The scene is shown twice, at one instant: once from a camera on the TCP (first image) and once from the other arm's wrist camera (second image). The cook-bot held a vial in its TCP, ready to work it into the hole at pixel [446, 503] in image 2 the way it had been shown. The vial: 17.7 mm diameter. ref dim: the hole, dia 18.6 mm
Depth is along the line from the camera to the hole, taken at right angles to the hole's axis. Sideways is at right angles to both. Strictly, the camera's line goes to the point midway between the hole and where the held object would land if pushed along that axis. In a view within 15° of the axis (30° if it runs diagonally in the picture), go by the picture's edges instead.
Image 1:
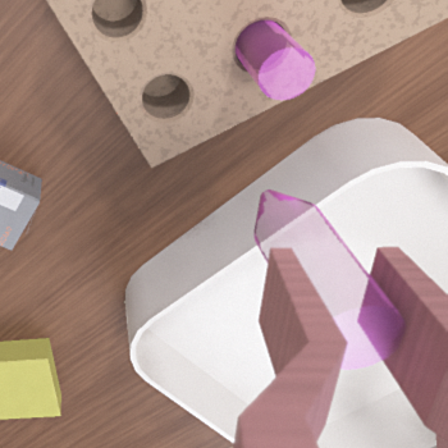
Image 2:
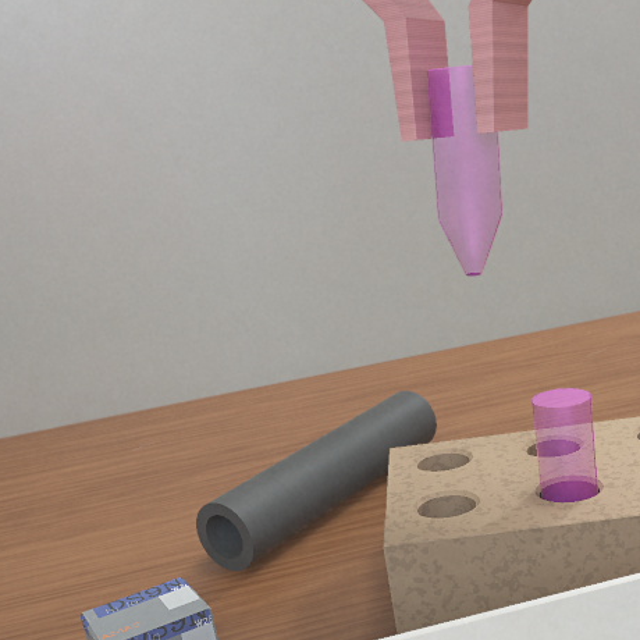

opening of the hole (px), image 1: x=166, y=98
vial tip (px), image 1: x=268, y=196
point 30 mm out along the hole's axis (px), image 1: x=177, y=131
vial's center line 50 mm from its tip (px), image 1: x=349, y=323
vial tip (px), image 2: x=473, y=274
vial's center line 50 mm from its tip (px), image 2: x=461, y=84
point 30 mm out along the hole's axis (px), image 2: x=434, y=413
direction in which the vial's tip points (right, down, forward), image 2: [0.09, 0.92, 0.37]
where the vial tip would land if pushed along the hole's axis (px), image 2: x=500, y=509
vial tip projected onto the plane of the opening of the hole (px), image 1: x=216, y=97
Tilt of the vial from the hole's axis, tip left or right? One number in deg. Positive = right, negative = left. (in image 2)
-3
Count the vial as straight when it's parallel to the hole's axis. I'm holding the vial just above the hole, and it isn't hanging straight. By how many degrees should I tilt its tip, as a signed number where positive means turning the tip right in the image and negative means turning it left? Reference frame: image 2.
3°
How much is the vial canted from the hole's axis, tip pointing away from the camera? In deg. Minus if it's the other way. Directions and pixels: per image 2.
1
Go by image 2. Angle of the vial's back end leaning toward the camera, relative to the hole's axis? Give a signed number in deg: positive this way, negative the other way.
1
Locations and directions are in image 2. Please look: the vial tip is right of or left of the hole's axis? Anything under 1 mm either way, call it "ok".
right
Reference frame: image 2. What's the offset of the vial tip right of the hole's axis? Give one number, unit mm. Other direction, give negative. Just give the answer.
16.4
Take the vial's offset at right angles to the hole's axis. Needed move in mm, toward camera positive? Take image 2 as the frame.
-9.6 mm
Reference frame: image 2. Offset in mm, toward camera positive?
9.6 mm
